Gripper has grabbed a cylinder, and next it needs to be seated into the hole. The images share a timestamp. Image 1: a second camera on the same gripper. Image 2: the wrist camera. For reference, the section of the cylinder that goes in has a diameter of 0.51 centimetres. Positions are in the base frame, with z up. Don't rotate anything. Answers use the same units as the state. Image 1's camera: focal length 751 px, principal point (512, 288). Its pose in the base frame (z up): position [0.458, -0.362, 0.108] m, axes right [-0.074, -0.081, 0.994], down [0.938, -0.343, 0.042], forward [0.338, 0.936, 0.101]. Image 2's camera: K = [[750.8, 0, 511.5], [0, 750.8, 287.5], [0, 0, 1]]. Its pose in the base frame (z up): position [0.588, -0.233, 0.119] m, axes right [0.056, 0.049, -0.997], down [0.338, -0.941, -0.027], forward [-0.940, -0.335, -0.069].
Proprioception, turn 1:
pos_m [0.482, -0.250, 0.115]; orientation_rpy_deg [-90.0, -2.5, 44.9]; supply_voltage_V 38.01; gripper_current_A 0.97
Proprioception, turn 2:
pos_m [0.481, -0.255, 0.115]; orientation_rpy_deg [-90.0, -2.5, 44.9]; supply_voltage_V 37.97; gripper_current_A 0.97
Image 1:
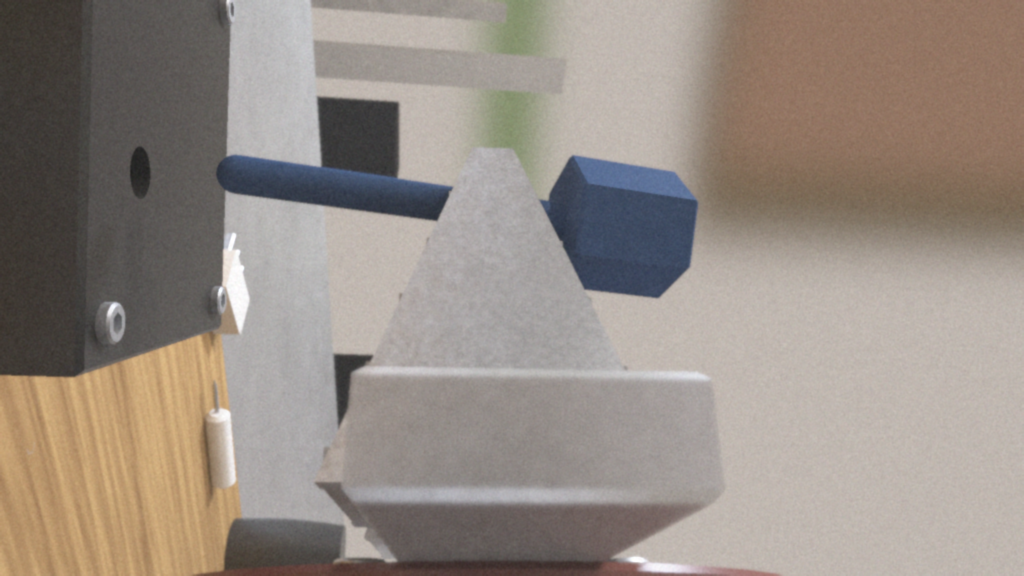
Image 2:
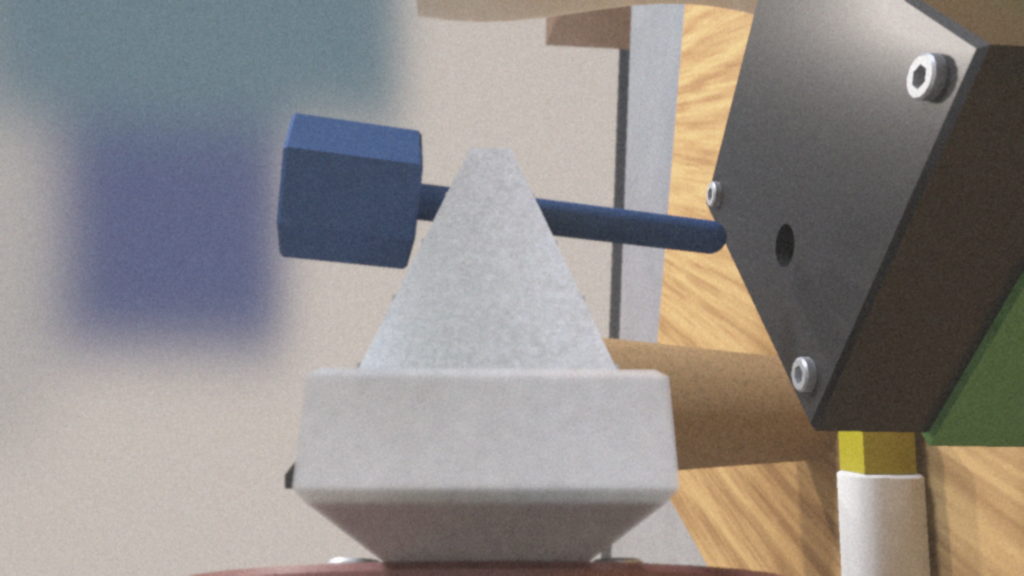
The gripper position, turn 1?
[0.482, -0.250, 0.115]
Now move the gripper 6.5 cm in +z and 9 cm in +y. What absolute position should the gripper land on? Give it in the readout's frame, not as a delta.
[0.481, -0.165, 0.180]
